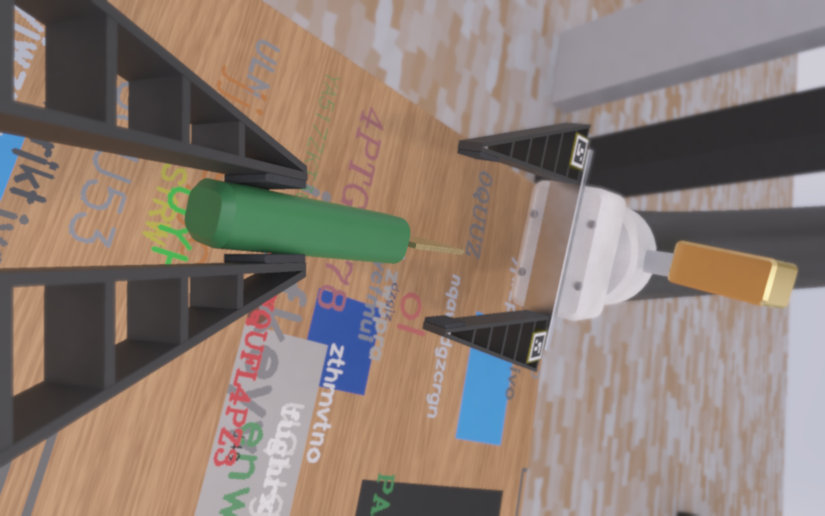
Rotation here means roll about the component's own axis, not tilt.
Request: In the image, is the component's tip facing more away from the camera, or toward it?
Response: Away
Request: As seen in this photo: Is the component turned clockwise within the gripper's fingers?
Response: Yes
